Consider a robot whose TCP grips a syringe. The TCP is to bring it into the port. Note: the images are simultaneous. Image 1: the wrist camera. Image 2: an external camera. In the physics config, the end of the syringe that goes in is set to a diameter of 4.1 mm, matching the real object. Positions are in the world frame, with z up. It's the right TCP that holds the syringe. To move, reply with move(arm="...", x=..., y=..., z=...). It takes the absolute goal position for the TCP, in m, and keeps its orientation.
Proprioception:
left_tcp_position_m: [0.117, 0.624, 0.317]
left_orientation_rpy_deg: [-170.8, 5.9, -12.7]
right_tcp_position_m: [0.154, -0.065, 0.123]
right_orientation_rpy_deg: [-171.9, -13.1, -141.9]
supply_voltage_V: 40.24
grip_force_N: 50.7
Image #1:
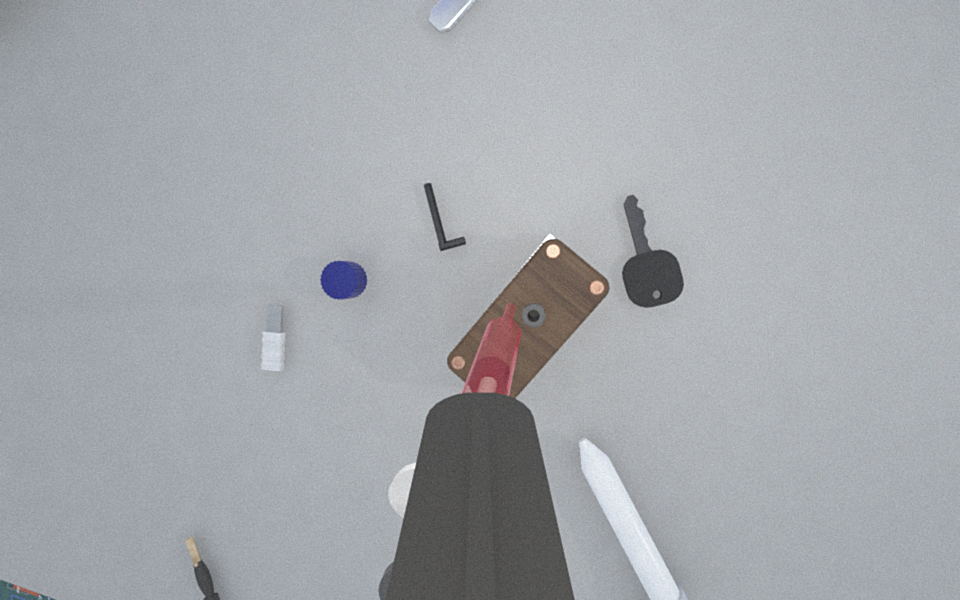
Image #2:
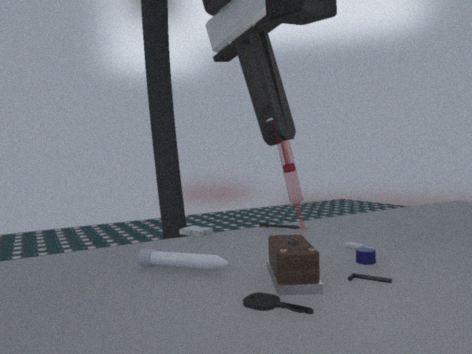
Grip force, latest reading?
50.7 N
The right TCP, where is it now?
[0.154, -0.065, 0.123]
